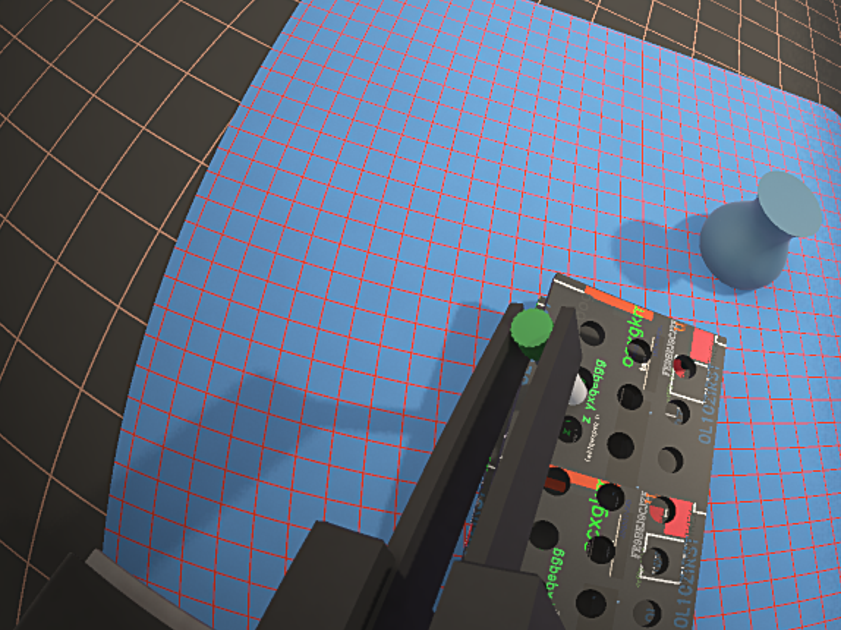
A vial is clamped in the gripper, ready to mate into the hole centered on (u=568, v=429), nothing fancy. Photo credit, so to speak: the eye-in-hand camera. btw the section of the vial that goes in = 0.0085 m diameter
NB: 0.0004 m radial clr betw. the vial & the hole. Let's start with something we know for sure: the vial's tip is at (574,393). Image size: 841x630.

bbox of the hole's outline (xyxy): [554, 415, 582, 443]
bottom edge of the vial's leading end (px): (572,404)
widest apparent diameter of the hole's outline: 30 px
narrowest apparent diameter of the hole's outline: 27 px
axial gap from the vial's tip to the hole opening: 3.5 mm
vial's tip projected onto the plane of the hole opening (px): (570,396)
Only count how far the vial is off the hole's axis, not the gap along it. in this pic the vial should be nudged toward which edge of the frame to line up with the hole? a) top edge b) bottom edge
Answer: b
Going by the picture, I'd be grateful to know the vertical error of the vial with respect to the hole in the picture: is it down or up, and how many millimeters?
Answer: Up, 11.1 mm
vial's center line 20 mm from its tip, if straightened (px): (595,376)
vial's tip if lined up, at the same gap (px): (571,427)
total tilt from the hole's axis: 30°
